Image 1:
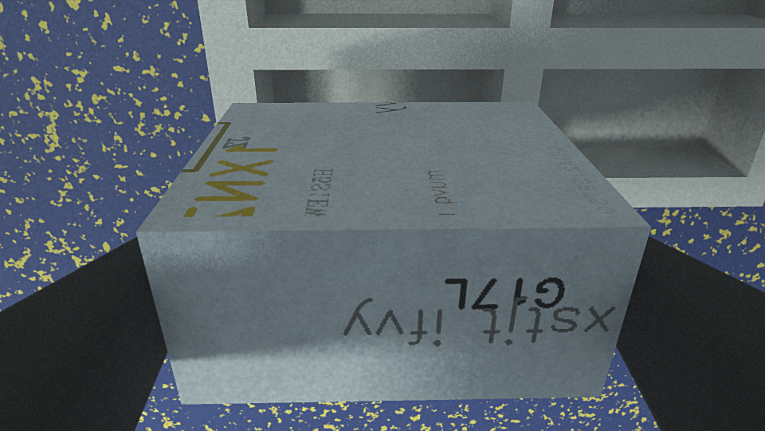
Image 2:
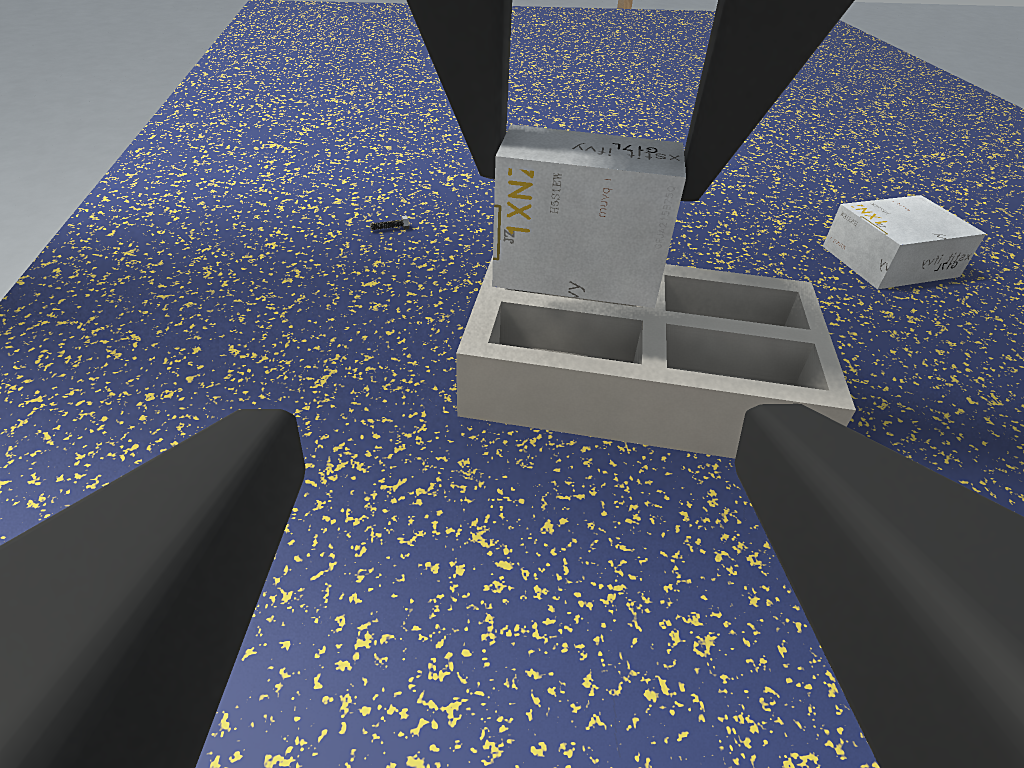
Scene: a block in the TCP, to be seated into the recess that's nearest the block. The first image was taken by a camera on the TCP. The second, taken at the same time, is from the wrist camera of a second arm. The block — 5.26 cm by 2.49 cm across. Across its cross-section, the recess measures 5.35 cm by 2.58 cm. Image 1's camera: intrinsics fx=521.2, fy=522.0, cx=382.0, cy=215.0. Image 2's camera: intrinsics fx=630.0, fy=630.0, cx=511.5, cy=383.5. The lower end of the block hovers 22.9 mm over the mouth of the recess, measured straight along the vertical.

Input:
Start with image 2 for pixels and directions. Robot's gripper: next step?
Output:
It's lined up and straight, so push it straight in.
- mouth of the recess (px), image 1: (379, 127)
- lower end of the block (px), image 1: (383, 168)
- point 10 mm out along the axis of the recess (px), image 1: (380, 143)
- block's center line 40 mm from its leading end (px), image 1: (393, 305)
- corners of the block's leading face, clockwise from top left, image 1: (232, 102), (534, 101), (515, 224), (249, 227)
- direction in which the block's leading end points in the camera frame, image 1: [-0.03, -0.49, 0.87]
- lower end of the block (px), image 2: (576, 276)
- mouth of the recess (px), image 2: (567, 331)
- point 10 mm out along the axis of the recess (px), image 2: (570, 308)
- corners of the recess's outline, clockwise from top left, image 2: (501, 301), (642, 320), (642, 364), (488, 342)
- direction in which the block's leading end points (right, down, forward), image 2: [-0.04, 0.74, 0.67]
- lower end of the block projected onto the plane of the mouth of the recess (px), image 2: (568, 331)
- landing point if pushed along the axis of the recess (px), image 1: (381, 126)
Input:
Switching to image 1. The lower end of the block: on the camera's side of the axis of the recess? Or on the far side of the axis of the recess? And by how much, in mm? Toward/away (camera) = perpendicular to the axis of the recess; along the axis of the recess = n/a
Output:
camera's side, 0.2 mm
